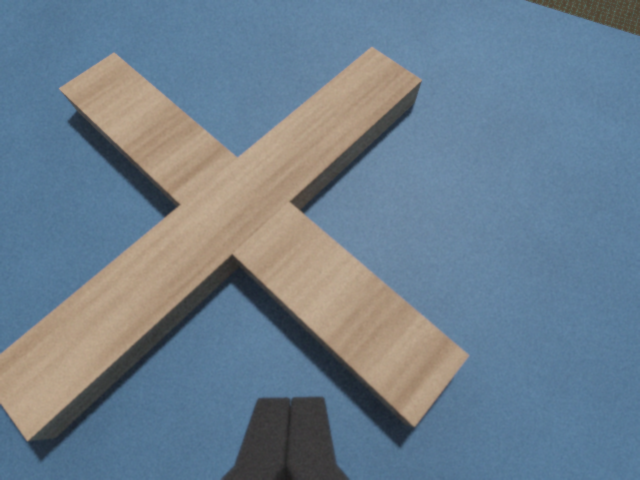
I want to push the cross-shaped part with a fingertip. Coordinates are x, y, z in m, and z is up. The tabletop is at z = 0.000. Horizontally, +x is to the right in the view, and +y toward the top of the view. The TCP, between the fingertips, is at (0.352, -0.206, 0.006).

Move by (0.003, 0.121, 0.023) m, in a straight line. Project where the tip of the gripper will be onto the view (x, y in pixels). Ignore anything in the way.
(305, 17)

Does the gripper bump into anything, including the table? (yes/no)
yes
